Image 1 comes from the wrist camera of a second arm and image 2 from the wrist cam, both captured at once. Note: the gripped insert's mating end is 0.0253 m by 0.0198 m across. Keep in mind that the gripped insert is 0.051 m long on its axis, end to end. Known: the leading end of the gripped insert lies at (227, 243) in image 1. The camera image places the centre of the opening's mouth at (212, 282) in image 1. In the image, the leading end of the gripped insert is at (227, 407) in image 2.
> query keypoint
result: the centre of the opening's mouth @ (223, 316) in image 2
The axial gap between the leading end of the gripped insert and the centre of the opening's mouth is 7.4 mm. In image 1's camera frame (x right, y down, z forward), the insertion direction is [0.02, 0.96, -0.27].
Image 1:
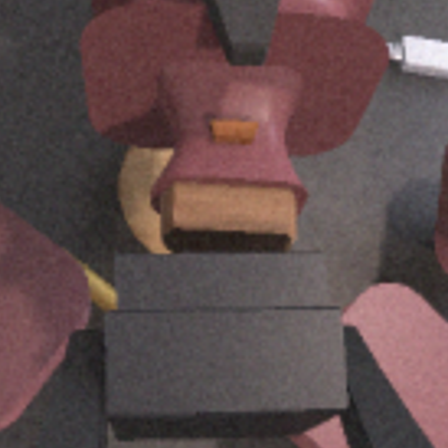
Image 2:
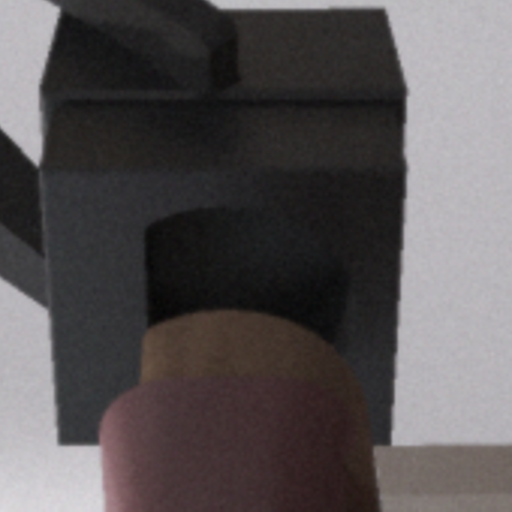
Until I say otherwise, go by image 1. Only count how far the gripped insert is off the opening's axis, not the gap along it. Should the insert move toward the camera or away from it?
toward
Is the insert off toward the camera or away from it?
away
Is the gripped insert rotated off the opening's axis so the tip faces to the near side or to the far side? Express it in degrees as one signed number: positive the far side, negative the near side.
-1
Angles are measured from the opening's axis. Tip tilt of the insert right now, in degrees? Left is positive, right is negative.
+4°
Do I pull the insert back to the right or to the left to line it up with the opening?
left
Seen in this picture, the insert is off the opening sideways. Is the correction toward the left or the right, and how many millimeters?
Toward the left, 3.1 mm
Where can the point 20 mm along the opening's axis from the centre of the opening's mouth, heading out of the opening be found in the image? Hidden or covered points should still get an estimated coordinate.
(207, 180)
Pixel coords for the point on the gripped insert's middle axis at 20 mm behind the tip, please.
(228, 146)
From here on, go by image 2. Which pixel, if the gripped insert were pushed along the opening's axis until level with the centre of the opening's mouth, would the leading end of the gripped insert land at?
(226, 341)
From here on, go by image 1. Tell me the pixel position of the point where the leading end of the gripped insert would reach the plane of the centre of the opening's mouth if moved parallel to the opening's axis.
(229, 282)
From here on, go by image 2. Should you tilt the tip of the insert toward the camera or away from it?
away
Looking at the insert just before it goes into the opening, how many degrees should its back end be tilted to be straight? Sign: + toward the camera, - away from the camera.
+4°
